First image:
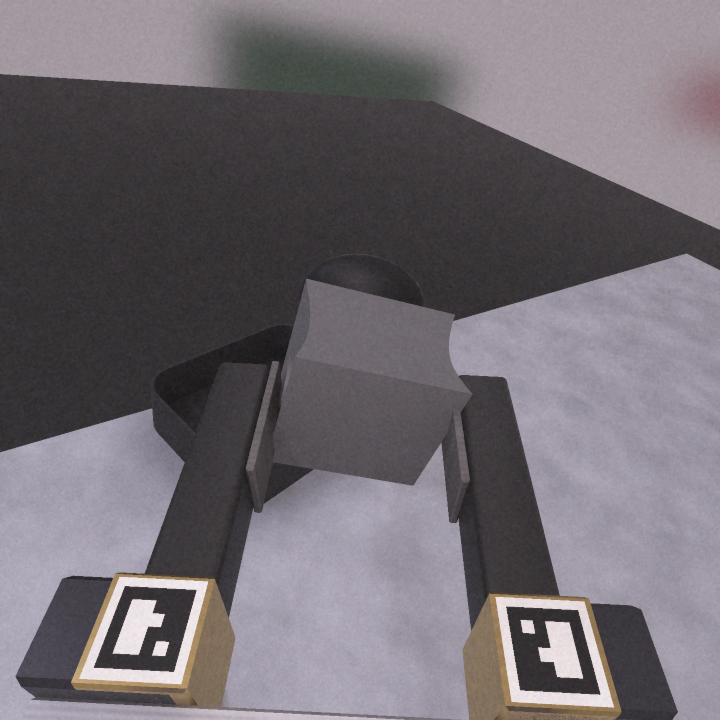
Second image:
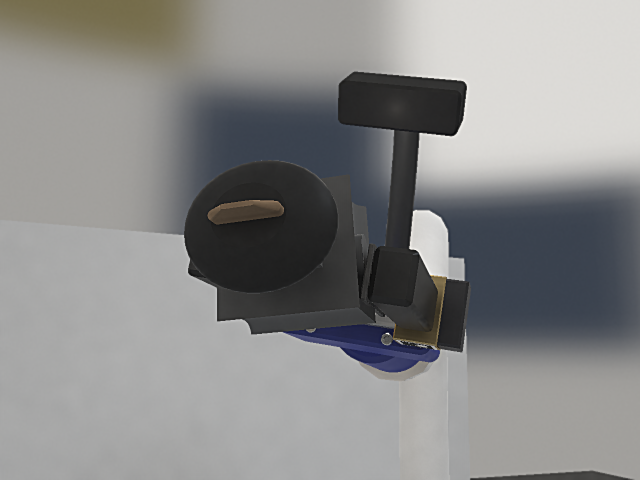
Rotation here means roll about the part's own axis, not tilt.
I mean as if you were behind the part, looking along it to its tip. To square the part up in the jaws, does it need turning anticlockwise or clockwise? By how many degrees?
14° anticlockwise

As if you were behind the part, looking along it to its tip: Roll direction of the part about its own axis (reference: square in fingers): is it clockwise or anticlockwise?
clockwise

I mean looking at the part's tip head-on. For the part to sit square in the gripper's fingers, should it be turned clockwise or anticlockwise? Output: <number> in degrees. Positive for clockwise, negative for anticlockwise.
14
